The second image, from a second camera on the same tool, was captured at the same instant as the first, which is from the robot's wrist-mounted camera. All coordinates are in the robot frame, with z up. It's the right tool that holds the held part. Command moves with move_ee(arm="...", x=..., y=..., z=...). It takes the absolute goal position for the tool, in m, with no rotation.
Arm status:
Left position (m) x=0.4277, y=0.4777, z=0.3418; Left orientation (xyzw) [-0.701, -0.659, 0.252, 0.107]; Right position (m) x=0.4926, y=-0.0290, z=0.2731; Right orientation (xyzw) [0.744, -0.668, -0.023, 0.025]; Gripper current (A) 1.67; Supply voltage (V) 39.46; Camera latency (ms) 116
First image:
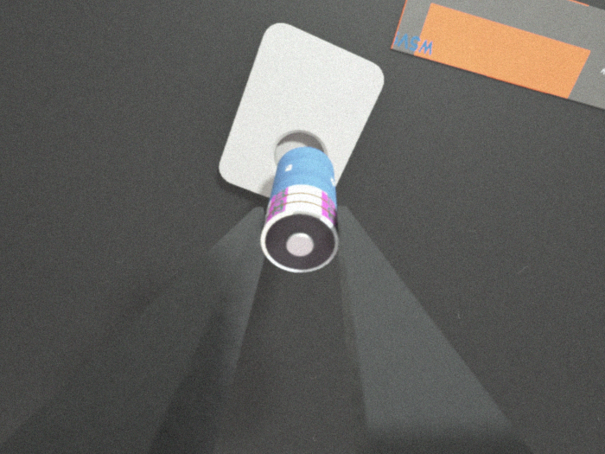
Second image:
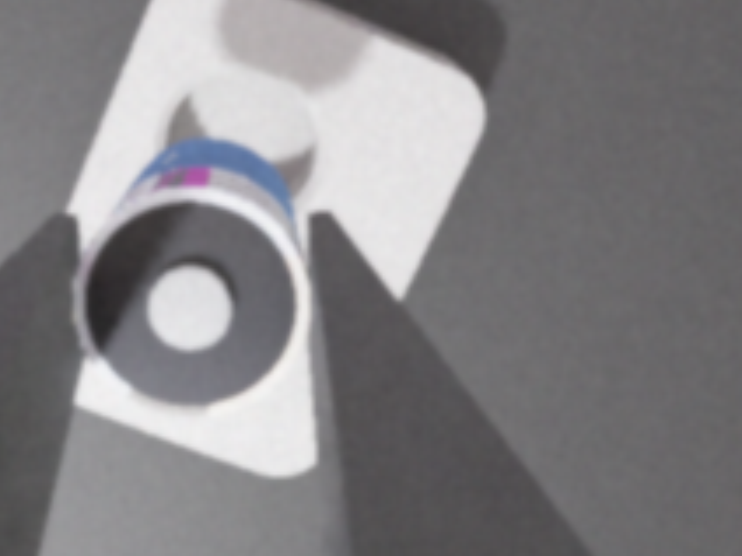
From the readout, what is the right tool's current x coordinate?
0.4926
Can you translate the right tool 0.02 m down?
move_ee(arm="right", x=0.4926, y=-0.0290, z=0.2531)
